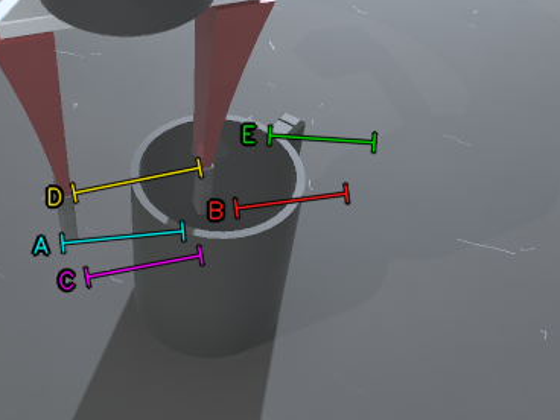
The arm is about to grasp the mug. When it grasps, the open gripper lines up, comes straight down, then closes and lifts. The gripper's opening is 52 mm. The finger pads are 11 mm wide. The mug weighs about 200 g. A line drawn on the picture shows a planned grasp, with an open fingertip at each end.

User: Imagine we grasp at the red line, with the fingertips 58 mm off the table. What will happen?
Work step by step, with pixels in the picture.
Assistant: Open fingertips: [236, 208] and [346, 193]
Way in: clear.
The fingers overlap it by 29 mm from their tips.
Width at the pads: 5 mm
Once gripped, the pads press on it head-on.
Weight: about 200 g
Center of mass: [219, 238], 30 mm horizontally from the middle of where it's gripped
The pads can hold that.
Answer: It's held firmly, and lifts cleanly.
